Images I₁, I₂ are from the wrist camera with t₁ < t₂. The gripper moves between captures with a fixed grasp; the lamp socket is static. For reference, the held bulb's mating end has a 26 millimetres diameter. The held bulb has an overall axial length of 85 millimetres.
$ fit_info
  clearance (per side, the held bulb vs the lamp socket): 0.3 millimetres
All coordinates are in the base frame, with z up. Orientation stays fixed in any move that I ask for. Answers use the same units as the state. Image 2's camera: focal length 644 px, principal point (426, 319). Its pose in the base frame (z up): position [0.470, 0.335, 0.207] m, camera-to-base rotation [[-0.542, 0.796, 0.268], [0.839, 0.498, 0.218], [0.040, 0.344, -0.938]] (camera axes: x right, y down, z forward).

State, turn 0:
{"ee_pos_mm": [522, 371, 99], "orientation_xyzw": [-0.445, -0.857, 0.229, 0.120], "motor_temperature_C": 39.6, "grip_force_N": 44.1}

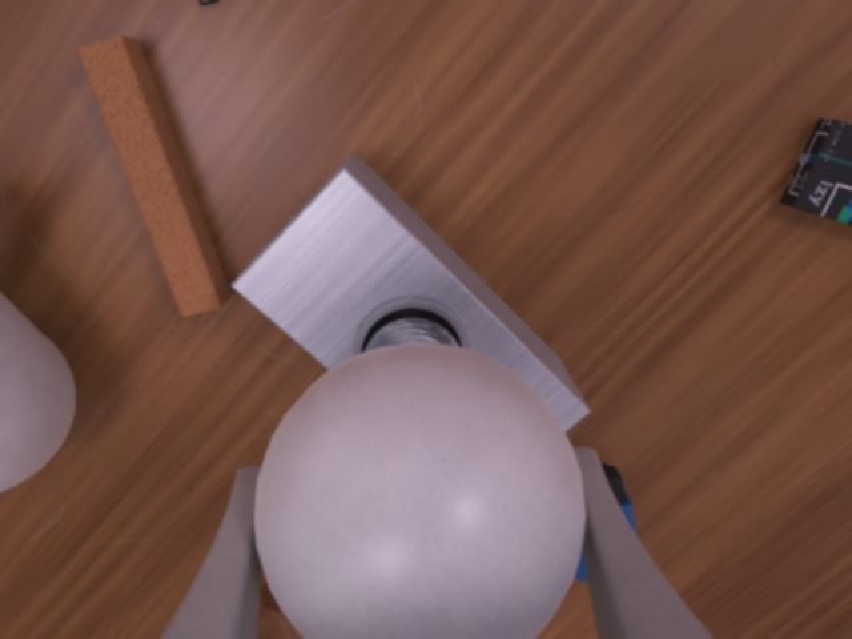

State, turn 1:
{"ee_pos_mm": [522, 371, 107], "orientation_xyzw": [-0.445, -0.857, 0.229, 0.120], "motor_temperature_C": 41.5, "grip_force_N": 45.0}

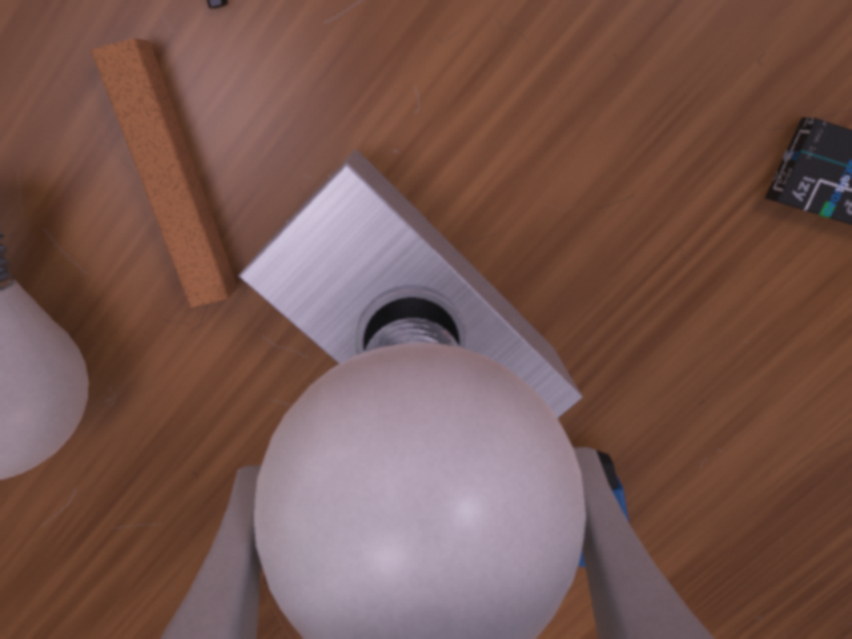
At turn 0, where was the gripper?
[522, 371, 99]
